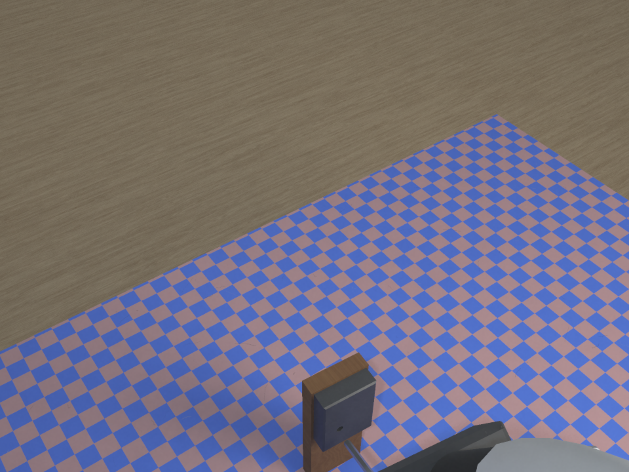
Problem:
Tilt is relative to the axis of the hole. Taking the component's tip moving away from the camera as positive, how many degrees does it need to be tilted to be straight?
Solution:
-20°
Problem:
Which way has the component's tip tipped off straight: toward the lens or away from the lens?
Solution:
Away from the lens, by 20°.
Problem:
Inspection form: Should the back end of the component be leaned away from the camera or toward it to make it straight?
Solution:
The back end should be leaned 20° away from the camera.
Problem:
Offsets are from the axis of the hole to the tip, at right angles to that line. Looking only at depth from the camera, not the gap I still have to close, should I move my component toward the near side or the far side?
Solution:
Toward the near side.
